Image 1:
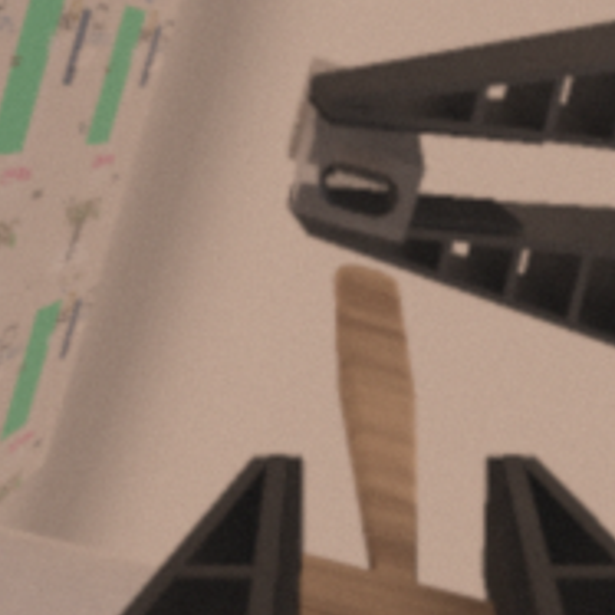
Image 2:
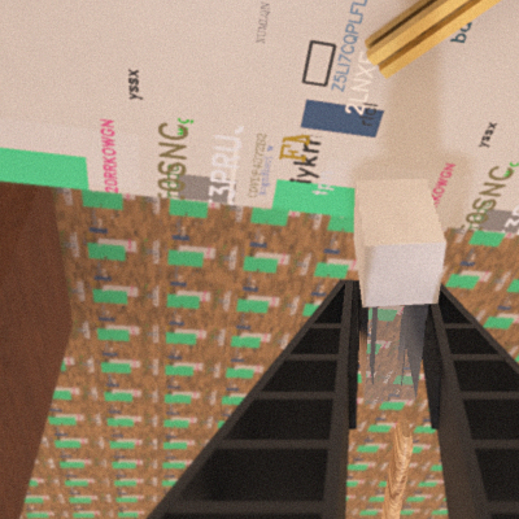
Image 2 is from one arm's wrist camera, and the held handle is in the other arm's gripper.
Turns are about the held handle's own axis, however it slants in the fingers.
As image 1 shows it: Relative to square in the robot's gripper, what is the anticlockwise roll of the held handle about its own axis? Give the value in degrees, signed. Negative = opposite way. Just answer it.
-16.8
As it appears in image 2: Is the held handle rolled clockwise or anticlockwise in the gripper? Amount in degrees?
Anticlockwise, 16.8 degrees
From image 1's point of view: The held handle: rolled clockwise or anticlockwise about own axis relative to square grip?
Clockwise
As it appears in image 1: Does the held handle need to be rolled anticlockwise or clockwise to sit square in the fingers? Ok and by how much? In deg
Anticlockwise, 16.8 degrees
